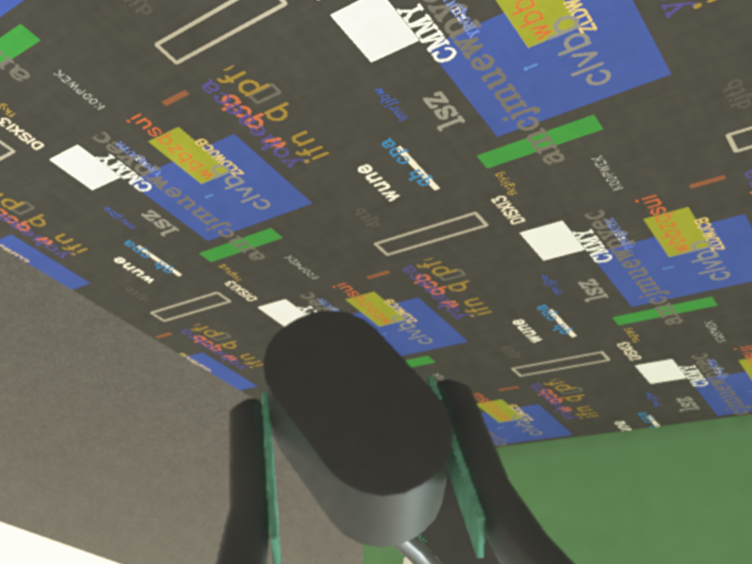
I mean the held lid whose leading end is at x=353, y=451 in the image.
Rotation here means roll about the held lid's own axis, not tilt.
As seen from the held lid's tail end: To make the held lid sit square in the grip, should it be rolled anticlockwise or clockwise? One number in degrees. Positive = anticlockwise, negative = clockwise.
-28.6

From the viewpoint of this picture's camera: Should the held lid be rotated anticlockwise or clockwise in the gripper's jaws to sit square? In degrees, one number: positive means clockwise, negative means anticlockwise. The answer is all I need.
28.6

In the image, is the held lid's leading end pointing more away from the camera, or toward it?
away
